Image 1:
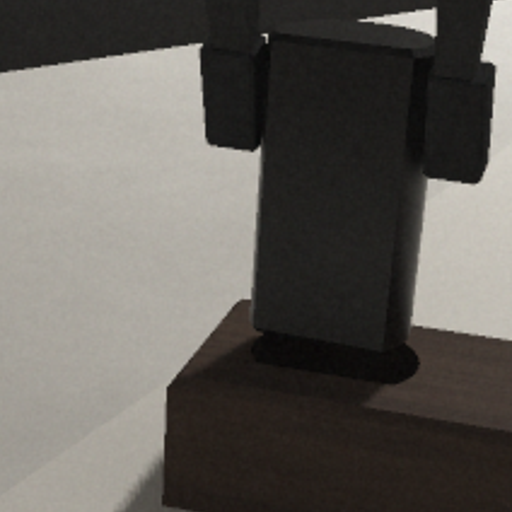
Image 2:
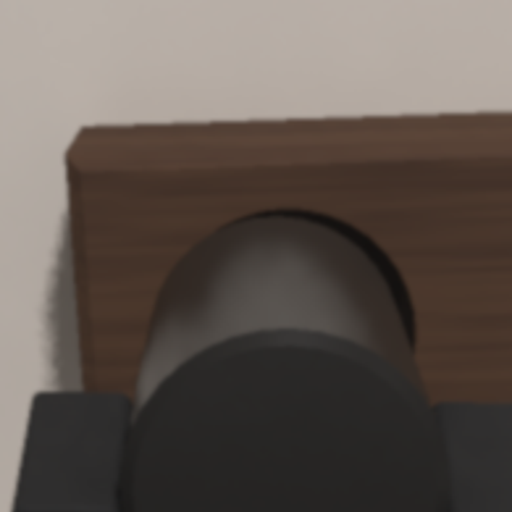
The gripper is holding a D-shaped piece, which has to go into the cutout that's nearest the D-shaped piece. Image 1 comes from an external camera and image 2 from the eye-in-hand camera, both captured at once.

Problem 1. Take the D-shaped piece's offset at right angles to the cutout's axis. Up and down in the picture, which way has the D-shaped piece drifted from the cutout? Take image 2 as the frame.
Up
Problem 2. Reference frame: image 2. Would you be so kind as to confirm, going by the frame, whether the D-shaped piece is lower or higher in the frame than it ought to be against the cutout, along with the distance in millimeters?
Higher, 0.9 mm
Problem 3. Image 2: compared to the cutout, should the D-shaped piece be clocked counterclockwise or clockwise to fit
counterclockwise
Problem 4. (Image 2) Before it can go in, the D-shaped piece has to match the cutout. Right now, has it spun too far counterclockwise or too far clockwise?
clockwise
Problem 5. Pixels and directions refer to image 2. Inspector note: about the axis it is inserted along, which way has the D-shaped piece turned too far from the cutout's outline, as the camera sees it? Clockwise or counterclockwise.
clockwise
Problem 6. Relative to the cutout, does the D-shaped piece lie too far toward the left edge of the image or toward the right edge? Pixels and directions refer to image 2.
It lies too far toward the left edge.
